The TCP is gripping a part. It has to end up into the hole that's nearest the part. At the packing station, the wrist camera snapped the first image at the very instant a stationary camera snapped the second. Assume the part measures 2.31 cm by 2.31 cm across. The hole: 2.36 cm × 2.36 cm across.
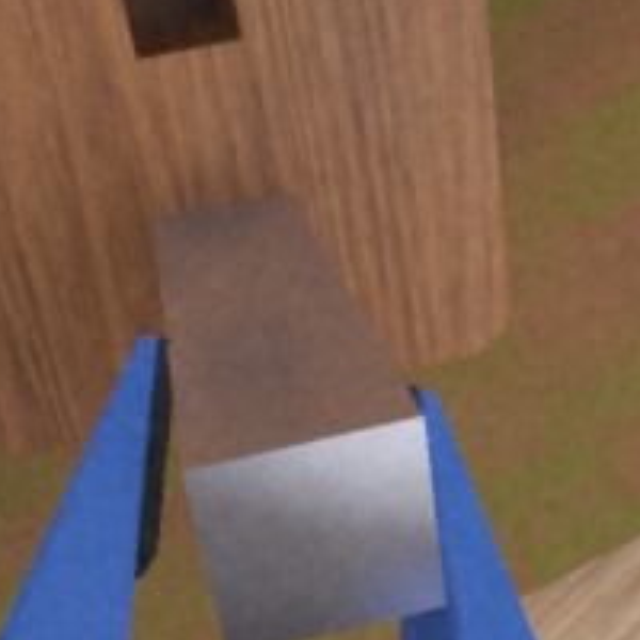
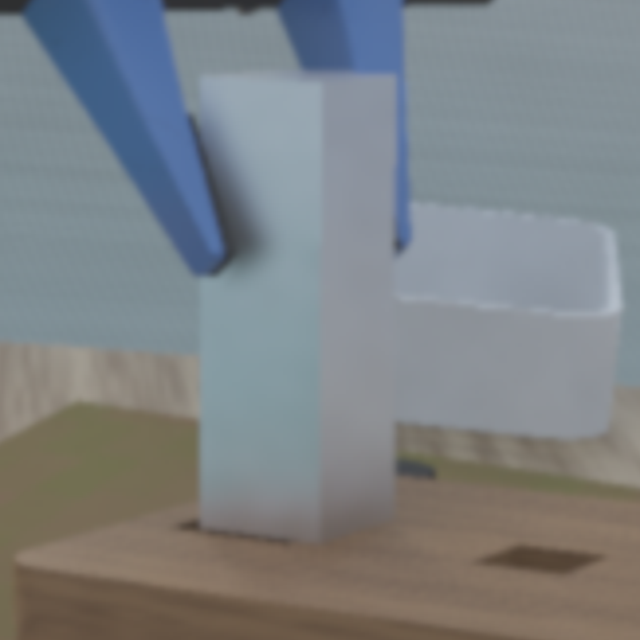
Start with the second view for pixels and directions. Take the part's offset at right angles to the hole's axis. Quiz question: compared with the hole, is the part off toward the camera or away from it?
Toward it
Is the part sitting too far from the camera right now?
No
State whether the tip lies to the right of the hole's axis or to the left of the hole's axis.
Right
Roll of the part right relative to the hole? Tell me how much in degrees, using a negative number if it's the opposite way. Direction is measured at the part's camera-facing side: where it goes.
0
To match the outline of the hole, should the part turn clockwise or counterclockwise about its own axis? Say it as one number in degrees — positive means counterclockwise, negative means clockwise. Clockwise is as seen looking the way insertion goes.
0
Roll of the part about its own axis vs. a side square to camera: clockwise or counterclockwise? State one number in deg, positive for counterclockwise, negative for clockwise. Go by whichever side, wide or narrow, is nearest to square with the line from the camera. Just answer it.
-32
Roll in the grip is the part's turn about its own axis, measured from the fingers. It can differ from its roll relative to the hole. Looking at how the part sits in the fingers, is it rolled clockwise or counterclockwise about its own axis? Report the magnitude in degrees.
26 degrees counterclockwise
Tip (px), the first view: (234,269)
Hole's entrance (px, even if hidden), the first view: (240,301)
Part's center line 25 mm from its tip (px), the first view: (254,331)
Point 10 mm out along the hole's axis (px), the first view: (248,325)
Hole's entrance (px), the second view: (266,523)
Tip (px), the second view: (298,523)
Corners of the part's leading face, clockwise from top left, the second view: (200,528), (277,505), (393,519), (320,543)
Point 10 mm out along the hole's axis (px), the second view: (266,464)
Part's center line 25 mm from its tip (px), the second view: (298,374)
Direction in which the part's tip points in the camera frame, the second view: [0.00, 0.99, 0.10]
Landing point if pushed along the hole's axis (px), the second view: (297,528)
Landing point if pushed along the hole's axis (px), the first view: (234,268)
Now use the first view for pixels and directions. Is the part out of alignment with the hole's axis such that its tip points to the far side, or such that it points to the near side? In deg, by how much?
0 degrees
